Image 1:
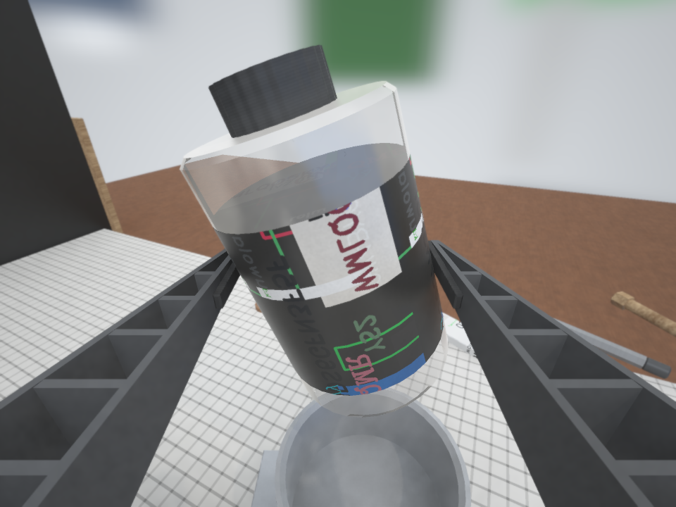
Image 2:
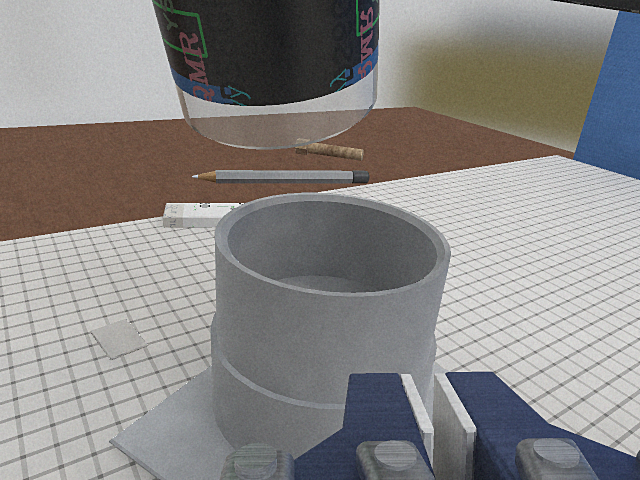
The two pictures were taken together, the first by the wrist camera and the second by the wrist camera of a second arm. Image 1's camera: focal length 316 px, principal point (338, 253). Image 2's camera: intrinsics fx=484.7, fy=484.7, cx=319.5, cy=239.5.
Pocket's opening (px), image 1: (370, 462)
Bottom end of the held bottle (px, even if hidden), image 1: (371, 349)
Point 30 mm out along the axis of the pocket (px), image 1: (374, 413)
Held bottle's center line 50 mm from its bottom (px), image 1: (332, 244)
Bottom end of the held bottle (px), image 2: (280, 101)
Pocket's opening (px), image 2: (333, 233)
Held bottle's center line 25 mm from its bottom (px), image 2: (270, 16)
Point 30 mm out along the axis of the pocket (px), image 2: (342, 140)
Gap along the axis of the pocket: 37.4 mm
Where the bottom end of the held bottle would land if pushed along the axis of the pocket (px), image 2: (276, 214)
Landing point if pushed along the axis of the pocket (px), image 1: (367, 409)
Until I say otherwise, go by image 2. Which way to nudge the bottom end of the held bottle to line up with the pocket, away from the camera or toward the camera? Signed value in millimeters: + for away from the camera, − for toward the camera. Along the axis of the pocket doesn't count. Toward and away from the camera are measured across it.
-12.7
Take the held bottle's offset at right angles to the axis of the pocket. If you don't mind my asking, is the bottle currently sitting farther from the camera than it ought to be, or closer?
farther
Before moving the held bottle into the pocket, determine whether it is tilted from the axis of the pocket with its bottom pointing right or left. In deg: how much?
Right, 8°
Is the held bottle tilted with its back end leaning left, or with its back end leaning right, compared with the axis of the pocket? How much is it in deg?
Left, 8°
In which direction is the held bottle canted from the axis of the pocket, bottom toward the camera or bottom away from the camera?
Away
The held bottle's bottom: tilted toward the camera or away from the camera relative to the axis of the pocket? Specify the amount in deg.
Away, 16°
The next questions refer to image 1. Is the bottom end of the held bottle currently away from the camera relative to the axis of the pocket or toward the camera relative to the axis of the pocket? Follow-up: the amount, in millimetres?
Away, 22.7 mm
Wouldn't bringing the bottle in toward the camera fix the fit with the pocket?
Yes
